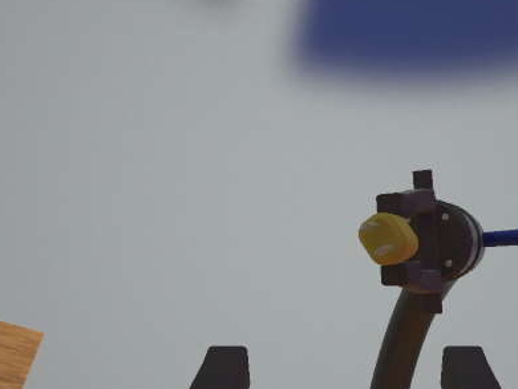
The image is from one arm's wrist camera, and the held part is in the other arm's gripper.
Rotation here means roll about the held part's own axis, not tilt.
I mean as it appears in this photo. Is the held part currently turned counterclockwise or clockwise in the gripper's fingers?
counterclockwise
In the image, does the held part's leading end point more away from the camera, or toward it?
toward
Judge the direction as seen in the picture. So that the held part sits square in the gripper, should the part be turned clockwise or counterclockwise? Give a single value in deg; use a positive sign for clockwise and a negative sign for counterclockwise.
31
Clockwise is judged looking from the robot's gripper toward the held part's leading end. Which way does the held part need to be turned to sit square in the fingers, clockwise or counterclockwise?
counterclockwise
